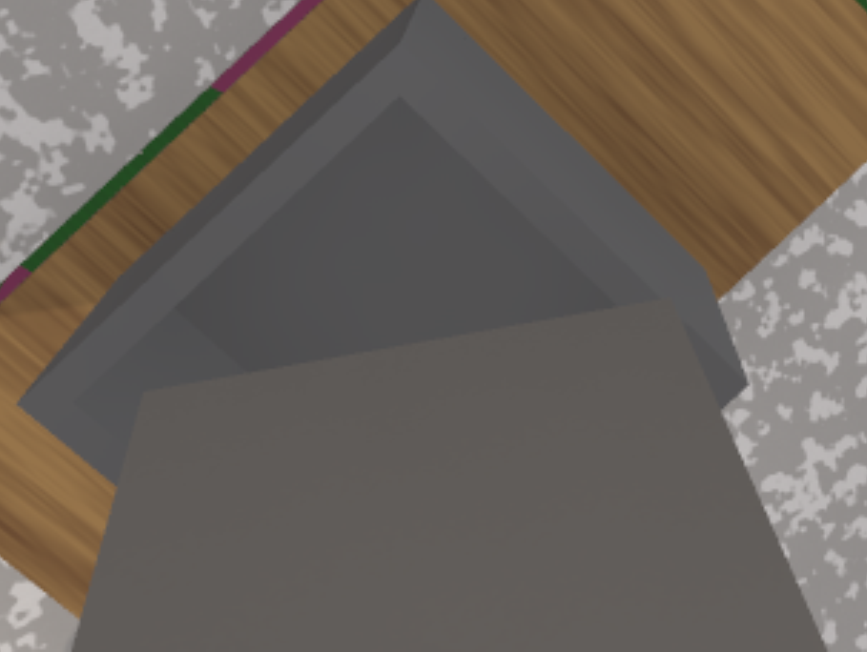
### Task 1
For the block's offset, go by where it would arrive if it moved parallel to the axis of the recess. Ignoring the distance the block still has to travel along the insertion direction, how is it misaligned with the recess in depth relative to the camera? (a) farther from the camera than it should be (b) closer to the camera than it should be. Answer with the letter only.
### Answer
a

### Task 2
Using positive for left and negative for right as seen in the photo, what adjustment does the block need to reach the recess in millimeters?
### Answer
+7.8 mm

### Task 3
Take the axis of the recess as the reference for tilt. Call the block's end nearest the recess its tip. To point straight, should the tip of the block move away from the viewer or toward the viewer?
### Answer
away

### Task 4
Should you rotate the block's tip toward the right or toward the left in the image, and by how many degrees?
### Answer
Toward the right, 8°

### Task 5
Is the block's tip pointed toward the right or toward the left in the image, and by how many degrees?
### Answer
Toward the left, 8°

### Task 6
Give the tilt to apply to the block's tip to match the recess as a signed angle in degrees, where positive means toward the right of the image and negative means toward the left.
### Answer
+8°
